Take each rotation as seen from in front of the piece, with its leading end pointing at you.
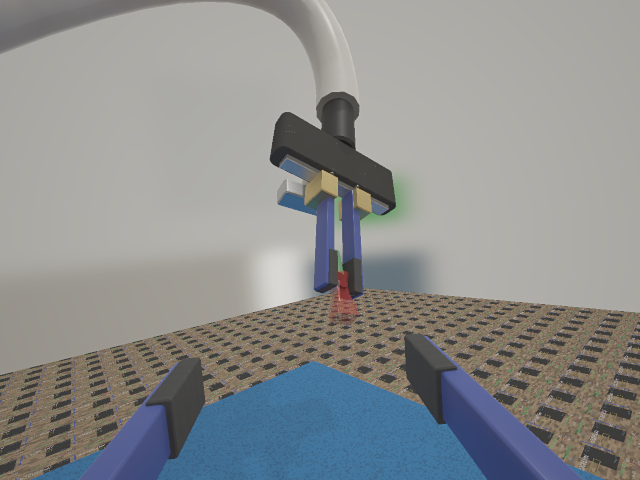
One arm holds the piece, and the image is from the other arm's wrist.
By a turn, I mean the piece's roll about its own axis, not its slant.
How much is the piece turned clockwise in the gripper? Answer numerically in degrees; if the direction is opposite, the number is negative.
-12
